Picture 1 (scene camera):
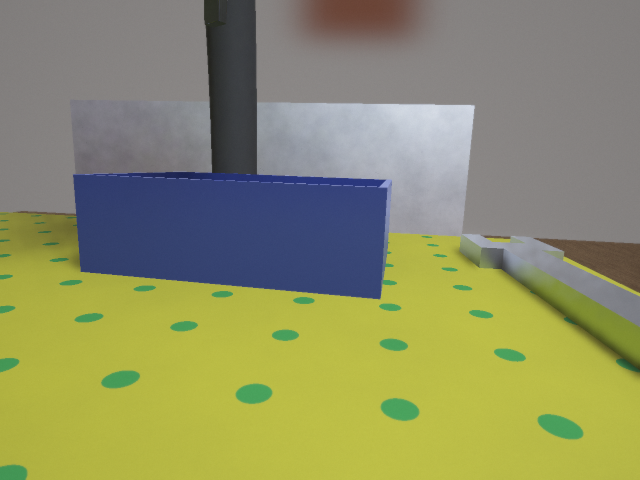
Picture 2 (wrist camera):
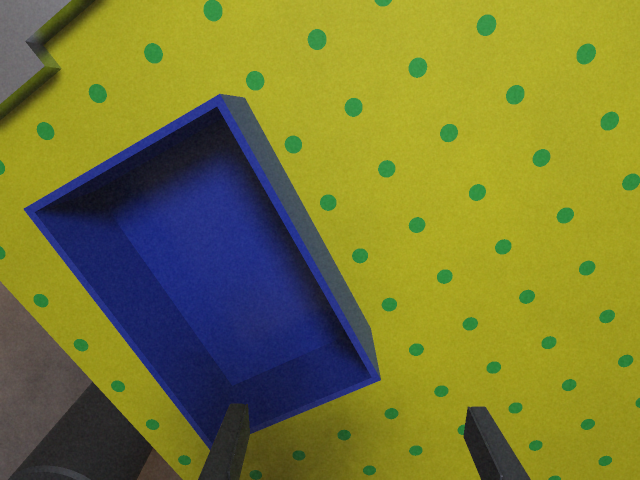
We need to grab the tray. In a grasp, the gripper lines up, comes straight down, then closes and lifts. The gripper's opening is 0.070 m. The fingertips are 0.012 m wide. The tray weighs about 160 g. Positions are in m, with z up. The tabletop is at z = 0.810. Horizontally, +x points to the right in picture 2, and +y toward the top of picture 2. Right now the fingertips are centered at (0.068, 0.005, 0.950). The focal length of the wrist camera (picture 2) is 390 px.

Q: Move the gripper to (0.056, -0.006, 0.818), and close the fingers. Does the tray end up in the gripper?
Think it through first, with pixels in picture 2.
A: Open fingertips: (269, 281) and (376, 282)
Their height above the table: 0.008 m
Way in: clear.
The fingers overlap it by 0.048 m from their tips.
Width at the pads: 0.010 m
Once gripped, the pads press on it head-on.
Weight: about 160 g
Center of mass: (230, 273), 0.069 m horizontally from the middle of where it's gripped
The pads can hold that.
Answer: Yes.

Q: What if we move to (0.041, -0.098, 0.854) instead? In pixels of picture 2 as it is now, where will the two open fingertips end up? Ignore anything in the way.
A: (245, 434) and (354, 435)

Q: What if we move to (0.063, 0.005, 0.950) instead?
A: (234, 418) and (450, 421)

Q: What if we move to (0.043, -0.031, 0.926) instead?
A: (205, 442) and (374, 445)

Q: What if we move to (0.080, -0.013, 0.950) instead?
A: (287, 462) and (494, 465)

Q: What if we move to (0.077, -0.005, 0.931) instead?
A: (284, 403) and (468, 405)

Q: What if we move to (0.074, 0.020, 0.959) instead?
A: (260, 401) and (501, 404)

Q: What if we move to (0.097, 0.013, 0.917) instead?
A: (336, 342) and (512, 344)
